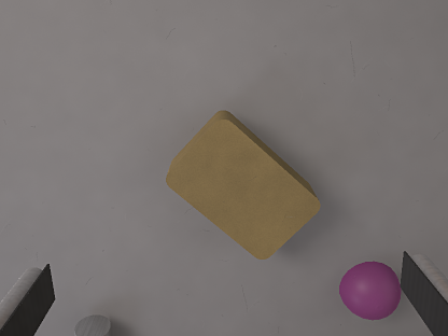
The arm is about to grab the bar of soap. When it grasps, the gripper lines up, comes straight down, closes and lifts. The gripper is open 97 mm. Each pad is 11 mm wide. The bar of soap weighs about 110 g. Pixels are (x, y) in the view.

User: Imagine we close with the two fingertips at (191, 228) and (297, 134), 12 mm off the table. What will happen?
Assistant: It's held firmly, and lifts cleanly.
